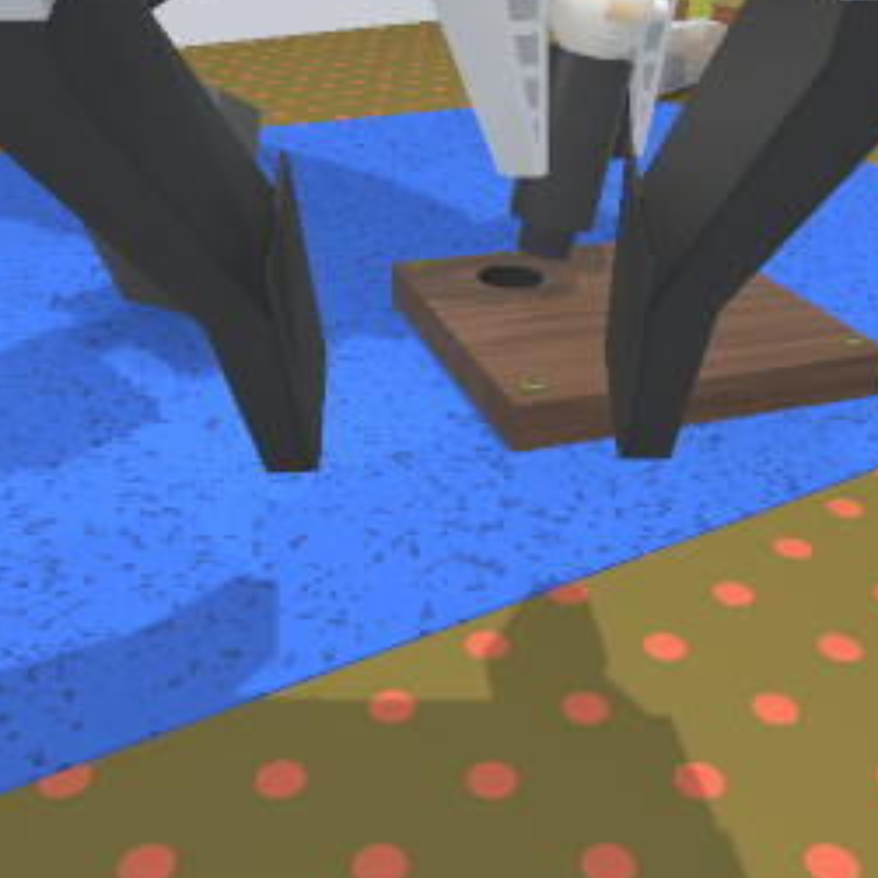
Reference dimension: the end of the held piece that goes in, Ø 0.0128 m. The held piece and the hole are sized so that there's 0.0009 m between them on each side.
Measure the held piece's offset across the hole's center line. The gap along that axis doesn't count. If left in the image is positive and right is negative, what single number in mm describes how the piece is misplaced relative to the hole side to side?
-7.1 mm
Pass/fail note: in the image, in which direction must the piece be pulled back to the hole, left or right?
Left
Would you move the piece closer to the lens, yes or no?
No
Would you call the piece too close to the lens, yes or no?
Yes
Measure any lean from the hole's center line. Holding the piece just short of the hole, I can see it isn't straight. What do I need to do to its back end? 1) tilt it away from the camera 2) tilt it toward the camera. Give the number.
2
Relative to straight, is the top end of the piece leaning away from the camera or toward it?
It leans 4 degrees away from the camera.
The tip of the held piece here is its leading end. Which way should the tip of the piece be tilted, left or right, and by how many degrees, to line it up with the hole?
Right, 9 degrees
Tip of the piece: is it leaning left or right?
Left.
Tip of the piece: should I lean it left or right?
Right.
